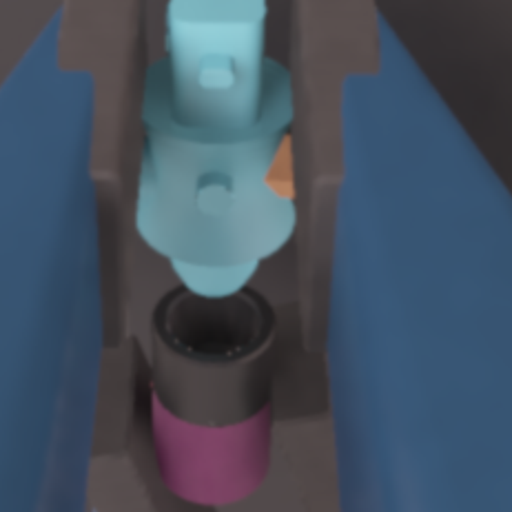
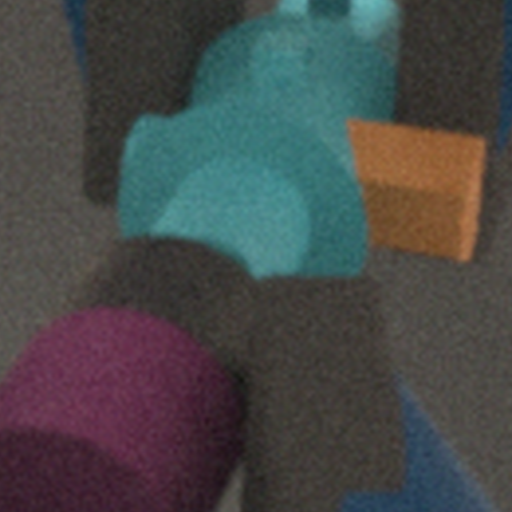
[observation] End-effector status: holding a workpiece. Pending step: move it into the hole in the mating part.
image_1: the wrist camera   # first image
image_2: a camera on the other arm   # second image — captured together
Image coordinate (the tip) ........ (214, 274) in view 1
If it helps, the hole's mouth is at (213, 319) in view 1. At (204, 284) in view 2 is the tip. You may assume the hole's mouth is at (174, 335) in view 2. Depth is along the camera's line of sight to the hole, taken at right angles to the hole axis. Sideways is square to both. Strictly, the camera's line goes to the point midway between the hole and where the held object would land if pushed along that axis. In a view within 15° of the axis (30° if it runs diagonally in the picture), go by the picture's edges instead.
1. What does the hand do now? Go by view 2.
It's lined up and straight, so slide it straight in.
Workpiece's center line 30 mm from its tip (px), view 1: (216, 58)
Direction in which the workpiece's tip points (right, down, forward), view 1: [0.01, 0.85, 0.53]
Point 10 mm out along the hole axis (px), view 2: (216, 263)
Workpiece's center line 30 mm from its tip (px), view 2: (312, 101)
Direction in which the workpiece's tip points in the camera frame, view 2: [-0.33, 0.50, -0.80]
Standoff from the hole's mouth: 7 mm
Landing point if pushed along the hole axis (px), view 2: (174, 335)
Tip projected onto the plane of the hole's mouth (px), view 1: (213, 319)
